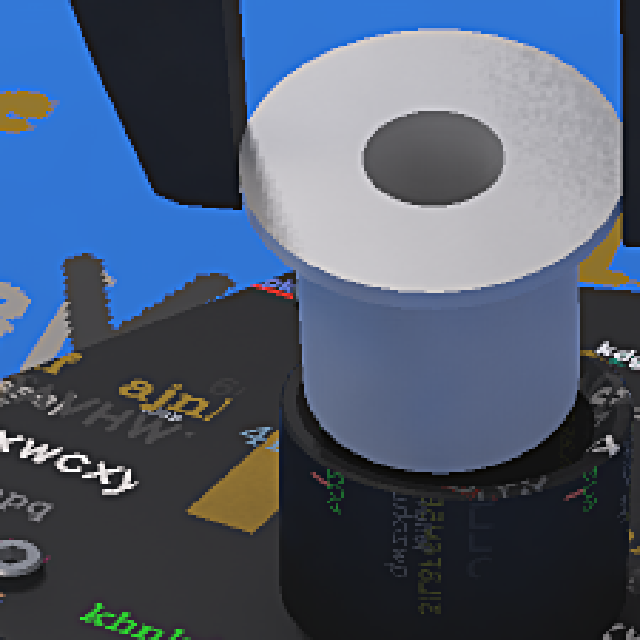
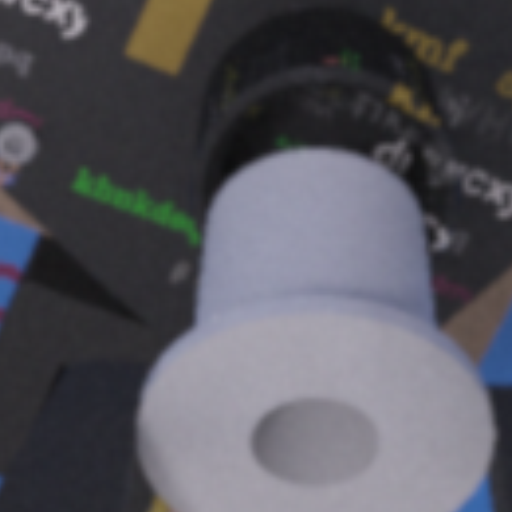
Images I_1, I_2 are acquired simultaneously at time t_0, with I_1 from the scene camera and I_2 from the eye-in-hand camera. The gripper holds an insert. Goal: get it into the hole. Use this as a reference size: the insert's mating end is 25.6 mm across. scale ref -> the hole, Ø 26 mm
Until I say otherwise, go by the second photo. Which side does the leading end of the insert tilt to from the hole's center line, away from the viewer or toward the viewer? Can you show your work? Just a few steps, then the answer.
Leading end at (315, 234)
20 mm back along its center line: (315, 382)
If it were straight, that would be at (320, 344)
The difference has a component of 41.7 px away from the viewer
At about 8.82 px/mm, that's 41.7 / 8.82 = 4.7 mm
Its back end leans asin(4.7 / 20) = 14° that way, so its leading end points toward the viewer
So: Toward
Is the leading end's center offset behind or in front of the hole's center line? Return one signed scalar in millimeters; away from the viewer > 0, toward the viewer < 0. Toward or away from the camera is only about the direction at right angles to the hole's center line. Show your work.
The second photo: leading end at (315, 234), hole at (325, 195)
The first photo: leading end at (441, 374), hole at (457, 401)
Let g be the gap along the axis, d the offset away from the second photo's camera, and s the offset to the right in the second photo
s ≈ -1.5 mm
In the second photo it looks 4.3 mm out along the axis: 0.49 g + 0.87 d + 0.01 s = 4.3
In the first photo it looks 2.5 mm out along the axis: 0.86 g - 0.51 d = 2.5
Solving: g = 4.4 mm, d = 2.5 mm
So: 2.5
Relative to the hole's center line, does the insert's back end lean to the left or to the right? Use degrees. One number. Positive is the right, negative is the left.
-2
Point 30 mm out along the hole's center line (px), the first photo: (463, 114)
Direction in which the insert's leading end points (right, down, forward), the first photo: [-0.02, 0.65, 0.76]
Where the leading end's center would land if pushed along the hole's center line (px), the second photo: (314, 214)
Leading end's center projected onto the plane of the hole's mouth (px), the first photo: (440, 415)
